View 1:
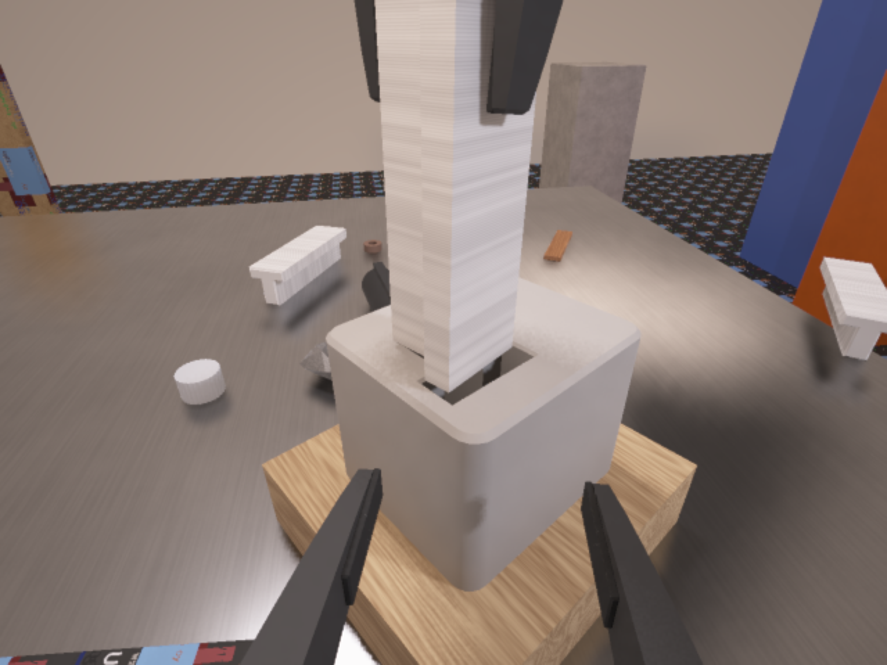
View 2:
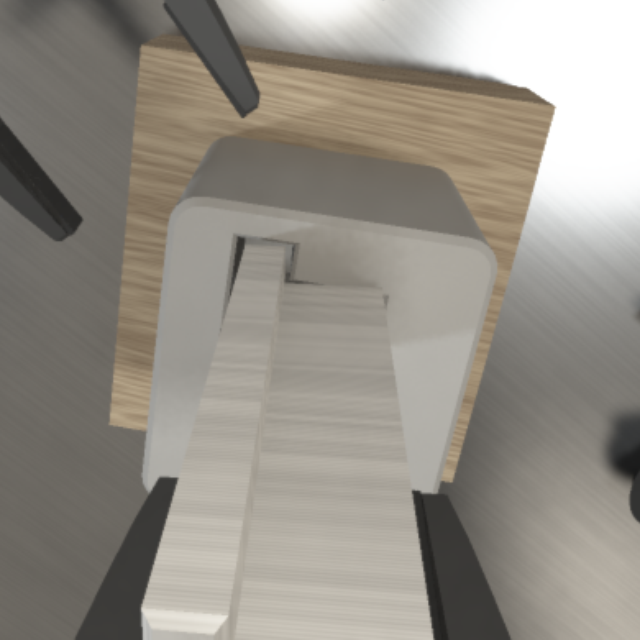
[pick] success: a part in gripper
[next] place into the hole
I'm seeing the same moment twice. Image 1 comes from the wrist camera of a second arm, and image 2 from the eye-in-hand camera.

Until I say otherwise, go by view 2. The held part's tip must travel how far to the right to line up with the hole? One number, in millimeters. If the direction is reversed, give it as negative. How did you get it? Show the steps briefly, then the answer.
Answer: Tip at (312, 307), hole at (301, 319)
Gap along the axis ≈ 0.4 mm
Pushed straight in, it lands at (312, 307)
Its miss has a component of 9.9 px to the right
Scale that way ≈ 4.67 px/mm
Offset = 9.9 / 4.67 = 2.1 mm
Final answer: -2.1

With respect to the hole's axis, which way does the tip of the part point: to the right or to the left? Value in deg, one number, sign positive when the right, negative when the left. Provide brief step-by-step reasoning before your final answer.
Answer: Tip at (312, 307)
50 mm back along its center line: (304, 445)
If it were straight, that would be at (308, 442)
The difference has a component of 3.9 px to the left
At about 6.47 px/mm, that's 3.9 / 6.47 = 0.6 mm
Its tail end leans asin(0.6 / 50) = 1° that way, so its tip points to the right
Final answer: 1

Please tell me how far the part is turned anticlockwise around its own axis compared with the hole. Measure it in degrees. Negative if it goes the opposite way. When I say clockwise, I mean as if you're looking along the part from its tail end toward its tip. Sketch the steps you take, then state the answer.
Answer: Across its tip, its midline runs from (251, 305) to (374, 310)
Matched to the hole, that would run from (251, 298) to (373, 318)
So it's rolled about 7° anticlockwise
Final answer: 7

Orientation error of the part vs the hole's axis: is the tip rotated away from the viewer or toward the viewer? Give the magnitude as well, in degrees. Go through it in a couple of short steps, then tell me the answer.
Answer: If it were straight, the part would be seen about 25° from end-on
It's seen about 25° from end-on
Its tail end leans 25 - 25 = 0°
Final answer: 0°

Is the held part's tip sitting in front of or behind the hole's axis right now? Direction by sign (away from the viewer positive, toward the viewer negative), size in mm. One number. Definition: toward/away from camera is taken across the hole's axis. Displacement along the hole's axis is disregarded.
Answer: -3.0
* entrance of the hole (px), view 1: (454, 352)
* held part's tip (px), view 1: (442, 352)
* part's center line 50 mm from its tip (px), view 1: (444, 176)
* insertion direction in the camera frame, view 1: [0.01, 0.86, 0.51]
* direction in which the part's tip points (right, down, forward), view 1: [-0.01, 0.86, 0.51]
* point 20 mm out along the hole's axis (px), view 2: (299, 364)
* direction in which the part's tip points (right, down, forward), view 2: [0.11, -0.36, 0.93]
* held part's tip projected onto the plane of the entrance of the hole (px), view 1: (442, 354)

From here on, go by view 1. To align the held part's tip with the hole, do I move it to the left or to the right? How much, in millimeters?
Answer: right, 3.6 mm

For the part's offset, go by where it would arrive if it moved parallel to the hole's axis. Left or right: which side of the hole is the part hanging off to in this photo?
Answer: left
